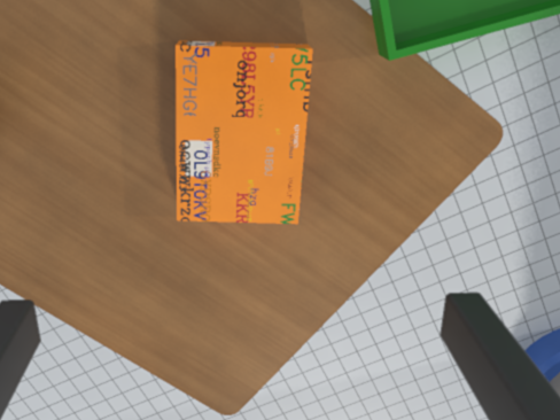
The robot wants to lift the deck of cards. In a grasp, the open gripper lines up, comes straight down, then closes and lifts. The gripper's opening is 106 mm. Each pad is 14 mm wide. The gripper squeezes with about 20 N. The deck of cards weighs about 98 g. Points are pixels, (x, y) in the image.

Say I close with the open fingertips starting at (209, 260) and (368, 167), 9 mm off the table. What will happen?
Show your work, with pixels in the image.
Way in: clear.
The fingers overlap it by 10 mm from their tips.
They meet a corner or a slope.
That's too steep for friction to hold.
Answer: It slips out as the fingers close.
